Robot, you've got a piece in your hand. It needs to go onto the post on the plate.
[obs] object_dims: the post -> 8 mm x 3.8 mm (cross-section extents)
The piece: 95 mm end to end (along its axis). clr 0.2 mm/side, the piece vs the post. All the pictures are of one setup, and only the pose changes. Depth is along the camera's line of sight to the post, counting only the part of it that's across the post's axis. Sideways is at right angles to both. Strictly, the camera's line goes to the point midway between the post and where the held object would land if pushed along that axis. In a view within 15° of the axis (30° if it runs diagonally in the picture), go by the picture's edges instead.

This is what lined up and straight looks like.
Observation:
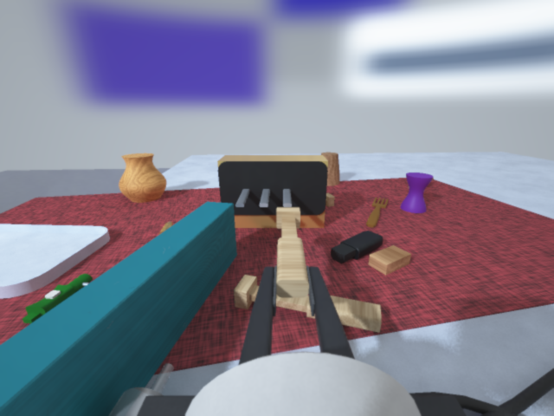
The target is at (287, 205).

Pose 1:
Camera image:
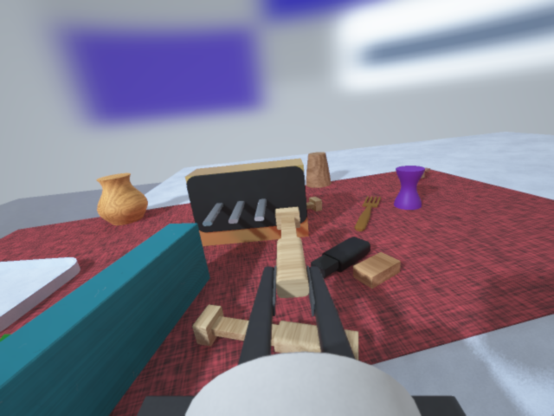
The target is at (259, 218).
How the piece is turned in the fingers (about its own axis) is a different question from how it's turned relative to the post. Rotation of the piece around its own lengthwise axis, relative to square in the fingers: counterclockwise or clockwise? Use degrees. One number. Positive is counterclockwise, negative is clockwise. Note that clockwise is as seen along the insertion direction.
6
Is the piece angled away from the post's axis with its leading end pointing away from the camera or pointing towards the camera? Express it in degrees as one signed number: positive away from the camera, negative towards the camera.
0
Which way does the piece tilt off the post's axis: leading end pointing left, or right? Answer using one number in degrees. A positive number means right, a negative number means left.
0
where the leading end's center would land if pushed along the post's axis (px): (287, 215)
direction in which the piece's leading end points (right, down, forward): [0.00, -0.35, 0.94]

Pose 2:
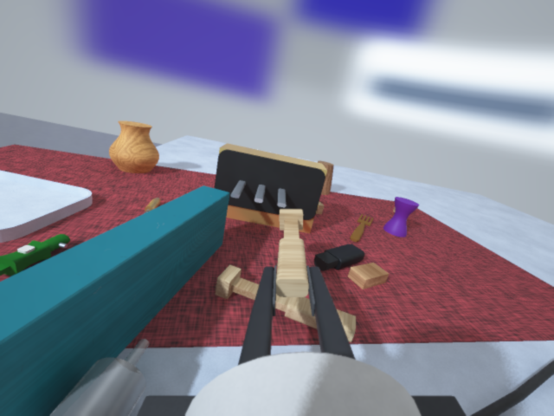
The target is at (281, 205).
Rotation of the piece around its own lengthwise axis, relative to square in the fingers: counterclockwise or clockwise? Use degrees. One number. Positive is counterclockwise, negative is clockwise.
0
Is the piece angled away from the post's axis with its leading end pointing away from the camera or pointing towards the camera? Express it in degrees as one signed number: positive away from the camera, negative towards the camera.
1
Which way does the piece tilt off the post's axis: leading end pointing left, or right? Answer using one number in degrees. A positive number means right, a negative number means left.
2
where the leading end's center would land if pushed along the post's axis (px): (290, 206)
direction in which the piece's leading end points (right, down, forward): [0.03, -0.33, 0.94]

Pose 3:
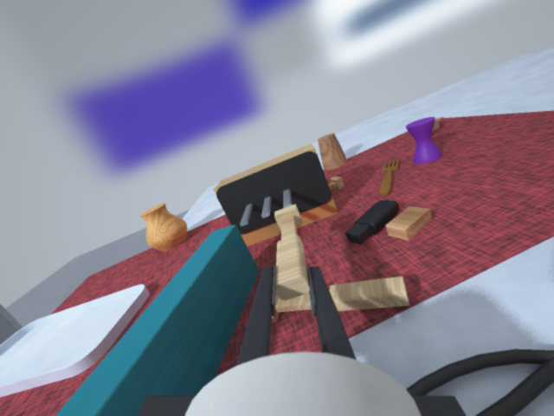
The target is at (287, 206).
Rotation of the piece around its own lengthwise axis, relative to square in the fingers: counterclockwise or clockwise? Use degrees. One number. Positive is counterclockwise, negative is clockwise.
22
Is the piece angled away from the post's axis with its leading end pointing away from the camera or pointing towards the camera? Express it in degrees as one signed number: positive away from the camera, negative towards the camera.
0
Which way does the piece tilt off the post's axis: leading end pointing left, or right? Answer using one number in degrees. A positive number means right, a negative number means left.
0
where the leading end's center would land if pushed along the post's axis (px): (287, 206)
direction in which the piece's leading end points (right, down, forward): [0.00, -0.35, 0.94]

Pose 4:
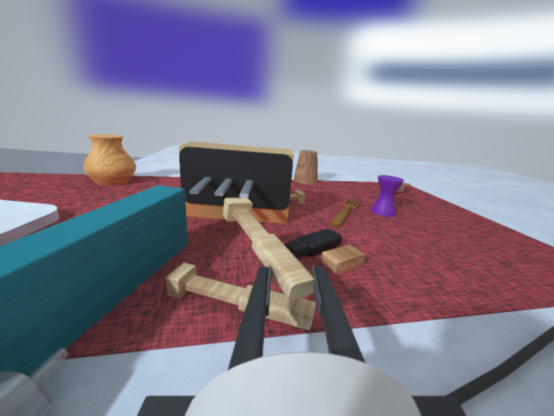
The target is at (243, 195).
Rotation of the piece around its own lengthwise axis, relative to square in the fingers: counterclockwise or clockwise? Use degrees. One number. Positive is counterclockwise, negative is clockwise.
-13
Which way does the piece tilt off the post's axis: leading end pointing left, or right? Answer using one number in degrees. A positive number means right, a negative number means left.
-31
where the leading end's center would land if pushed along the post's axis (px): (241, 194)
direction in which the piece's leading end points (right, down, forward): [-0.49, -0.45, 0.75]

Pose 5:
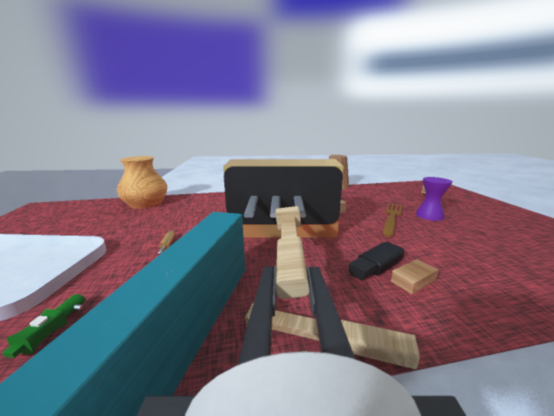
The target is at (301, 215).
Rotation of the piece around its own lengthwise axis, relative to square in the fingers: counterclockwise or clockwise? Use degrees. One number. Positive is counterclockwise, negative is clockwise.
8
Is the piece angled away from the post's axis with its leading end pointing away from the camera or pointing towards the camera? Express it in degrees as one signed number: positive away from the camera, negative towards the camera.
0
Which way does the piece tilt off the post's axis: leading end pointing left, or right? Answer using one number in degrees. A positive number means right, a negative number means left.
0
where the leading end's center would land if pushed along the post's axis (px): (288, 214)
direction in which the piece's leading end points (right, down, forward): [0.00, -0.35, 0.94]

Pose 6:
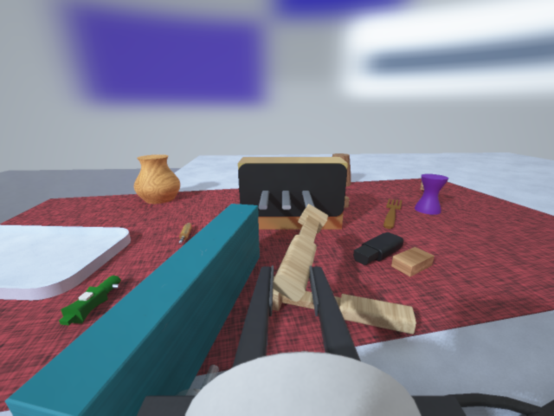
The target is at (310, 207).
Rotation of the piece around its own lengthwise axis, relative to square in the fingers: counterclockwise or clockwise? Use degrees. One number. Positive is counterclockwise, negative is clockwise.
-28
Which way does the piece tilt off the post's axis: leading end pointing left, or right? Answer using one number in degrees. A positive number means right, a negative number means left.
14
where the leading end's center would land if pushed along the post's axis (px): (310, 204)
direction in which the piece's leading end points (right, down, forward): [0.25, -0.34, 0.91]

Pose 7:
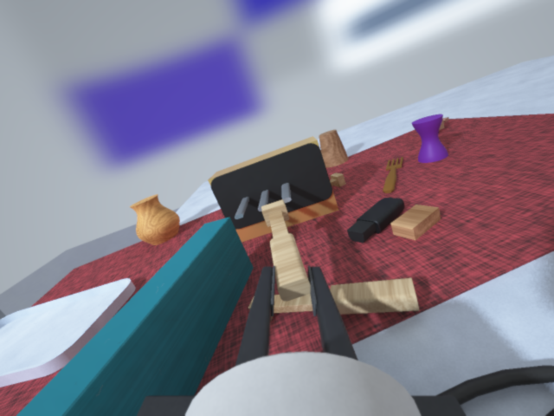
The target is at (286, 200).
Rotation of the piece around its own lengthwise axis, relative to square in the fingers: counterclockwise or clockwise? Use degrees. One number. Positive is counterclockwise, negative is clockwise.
17
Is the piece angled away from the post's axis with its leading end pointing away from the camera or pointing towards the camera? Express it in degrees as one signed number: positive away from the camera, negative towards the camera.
-3
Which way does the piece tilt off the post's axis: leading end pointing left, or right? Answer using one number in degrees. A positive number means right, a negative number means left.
-7
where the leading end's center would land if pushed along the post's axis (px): (275, 206)
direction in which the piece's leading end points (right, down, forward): [-0.13, -0.40, 0.91]
